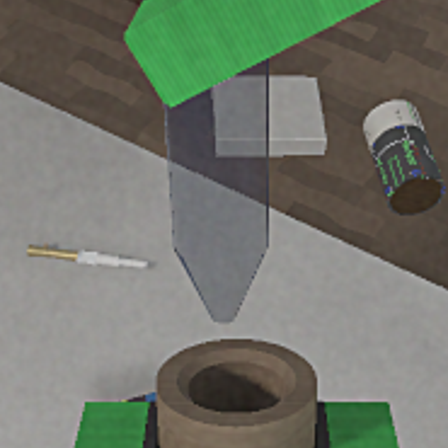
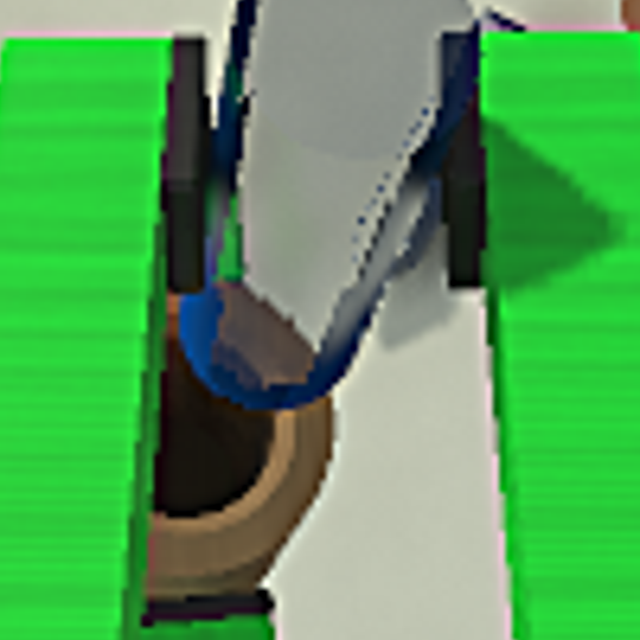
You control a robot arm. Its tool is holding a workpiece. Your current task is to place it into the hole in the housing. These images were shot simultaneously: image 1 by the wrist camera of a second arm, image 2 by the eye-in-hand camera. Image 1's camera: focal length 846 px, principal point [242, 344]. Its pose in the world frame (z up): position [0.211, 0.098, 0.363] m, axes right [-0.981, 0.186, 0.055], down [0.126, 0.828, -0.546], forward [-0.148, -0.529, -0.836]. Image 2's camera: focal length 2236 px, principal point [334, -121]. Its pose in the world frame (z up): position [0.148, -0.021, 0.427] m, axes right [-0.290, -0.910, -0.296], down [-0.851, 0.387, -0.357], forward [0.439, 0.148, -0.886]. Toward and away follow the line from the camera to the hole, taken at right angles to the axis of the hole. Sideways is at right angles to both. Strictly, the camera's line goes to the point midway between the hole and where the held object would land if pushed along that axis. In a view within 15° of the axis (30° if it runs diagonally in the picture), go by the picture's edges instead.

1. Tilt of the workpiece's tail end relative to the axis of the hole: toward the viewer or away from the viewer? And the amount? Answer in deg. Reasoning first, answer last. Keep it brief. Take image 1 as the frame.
If it were straight, the workpiece would be seen about 61° from end-on
It's seen about 60° from end-on
Its tail end leans 61 - 60 = 1° toward the viewer, so its leading end points away from the viewer
Answer: toward, 1°
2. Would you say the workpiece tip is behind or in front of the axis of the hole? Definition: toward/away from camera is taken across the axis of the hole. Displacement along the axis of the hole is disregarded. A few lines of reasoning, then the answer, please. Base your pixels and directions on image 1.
Image 1: leading end at [223, 317], hole at [236, 379]
Image 2: leading end at [256, 366], hole at [186, 420]
Let g be the gap along the axis, d the offset away from image 1's camera, and s the offset to the right in image 1
s ≈ -1.9 mm
In image 1 it looks 9.3 mm out along the axis: 0.84 g + 0.54 d = 9.3
In image 2 it looks 3.7 mm across the axis (right is positive): 0.9 d + 0.43 s = 3.7
Solving: g = 7.8 mm, d = 5.0 mm
Answer: behind
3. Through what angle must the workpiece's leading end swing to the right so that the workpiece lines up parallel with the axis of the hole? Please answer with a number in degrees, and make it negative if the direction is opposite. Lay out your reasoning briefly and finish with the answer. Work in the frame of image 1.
Leading end at [223, 317]
30 mm back along its center line: [217, 123]
If it were straight, that would be at [220, 121]
The difference has a component of 3.7 px to the left
At about 7.48 px/mm, that's 3.7 / 7.48 = 0.5 mm
Its tail end leans asin(0.5 / 30) = 1° that way, so its leading end points to the right
Answer: -1
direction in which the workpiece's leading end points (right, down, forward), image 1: [0.02, 0.85, 0.53]
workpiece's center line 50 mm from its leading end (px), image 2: [330, 128]
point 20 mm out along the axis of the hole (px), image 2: [212, 352]
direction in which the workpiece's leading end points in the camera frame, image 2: [-0.12, 0.48, 0.87]
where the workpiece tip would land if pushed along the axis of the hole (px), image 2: [245, 392]
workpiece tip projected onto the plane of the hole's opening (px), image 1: [224, 361]
